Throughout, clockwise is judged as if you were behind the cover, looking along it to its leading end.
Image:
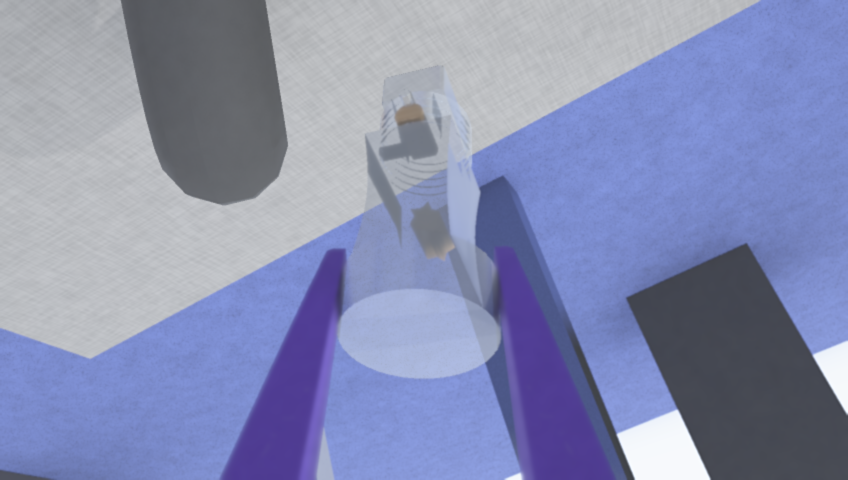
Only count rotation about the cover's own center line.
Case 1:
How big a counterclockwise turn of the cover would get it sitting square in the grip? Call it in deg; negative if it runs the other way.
-16

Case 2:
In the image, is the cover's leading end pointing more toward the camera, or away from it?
away
